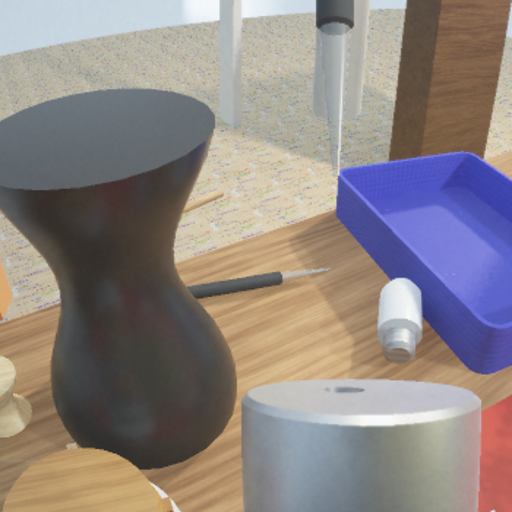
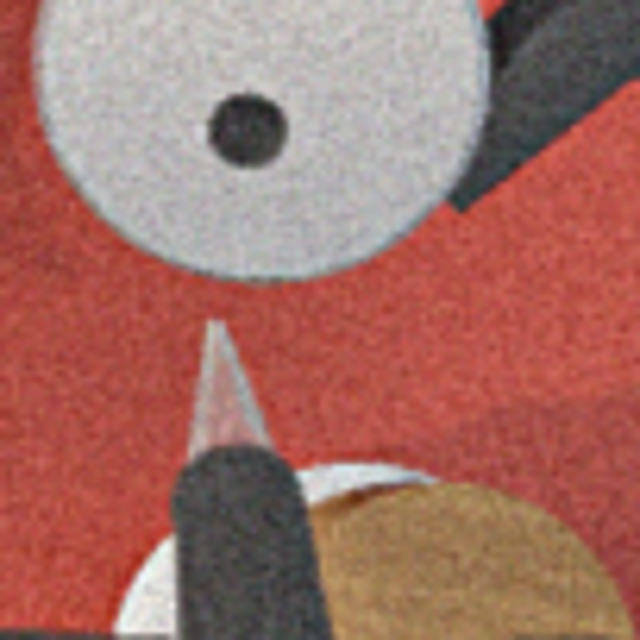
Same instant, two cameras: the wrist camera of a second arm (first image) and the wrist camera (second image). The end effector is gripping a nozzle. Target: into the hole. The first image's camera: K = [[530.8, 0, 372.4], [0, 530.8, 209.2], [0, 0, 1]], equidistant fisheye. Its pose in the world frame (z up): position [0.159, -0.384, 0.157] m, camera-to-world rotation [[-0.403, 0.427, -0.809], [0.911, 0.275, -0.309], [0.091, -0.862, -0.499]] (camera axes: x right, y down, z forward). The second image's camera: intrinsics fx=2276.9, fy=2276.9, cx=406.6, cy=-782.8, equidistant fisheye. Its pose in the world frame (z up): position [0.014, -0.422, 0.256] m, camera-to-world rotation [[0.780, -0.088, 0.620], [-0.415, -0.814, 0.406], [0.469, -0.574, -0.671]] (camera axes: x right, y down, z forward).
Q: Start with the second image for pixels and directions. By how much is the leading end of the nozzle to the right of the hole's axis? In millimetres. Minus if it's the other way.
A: -0.6

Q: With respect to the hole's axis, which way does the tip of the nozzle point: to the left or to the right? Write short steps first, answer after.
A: Tip at [216, 328]
30 mm back along its center line: [238, 505]
If it were straight, that would be at [193, 516]
The difference has a component of 43.5 px to the right
At about 18.52 px/mm, that's 43.5 / 18.52 = 2.3 mm
Its back end leans asin(2.3 / 30) = 4° that way, so its tip points to the left
So: left

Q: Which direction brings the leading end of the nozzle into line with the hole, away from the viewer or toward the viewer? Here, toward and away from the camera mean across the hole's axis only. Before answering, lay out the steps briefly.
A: The second image: tip at [216, 328], hole at [247, 131]
The first image: tip at [336, 175], hole at [344, 389]
Let g be the gap along the axis, d the offset away from the second image's camera, and s the offset to the right in the second image
s ≈ -0.6 mm
In the second image it looks 13.8 mm out along the axis: 0.28 g + 0.96 d + 0.01 s = 13.8
In the first image it looks 36.9 mm out along the axis: 0.99 g + 0.12 d - 0.1 s = 36.9
Solving: g = 36.8 mm, d = 3.7 mm
So: toward

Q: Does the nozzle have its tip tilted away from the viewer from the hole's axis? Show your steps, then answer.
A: If it were straight, the nozzle would be seen about 21° from end-on
It's seen about 20° from end-on
Its back end leans 21 - 20 = 1° toward the viewer, so its tip points away from the viewer
So: yes
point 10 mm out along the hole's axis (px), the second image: [244, 165]
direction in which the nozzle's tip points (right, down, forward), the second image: [-0.12, 0.14, 0.98]
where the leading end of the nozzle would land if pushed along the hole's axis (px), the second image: [235, 172]
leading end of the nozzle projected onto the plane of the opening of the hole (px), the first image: [332, 386]

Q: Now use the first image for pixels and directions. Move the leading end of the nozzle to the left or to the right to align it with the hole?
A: right

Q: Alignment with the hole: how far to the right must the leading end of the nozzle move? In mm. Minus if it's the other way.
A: 1.9
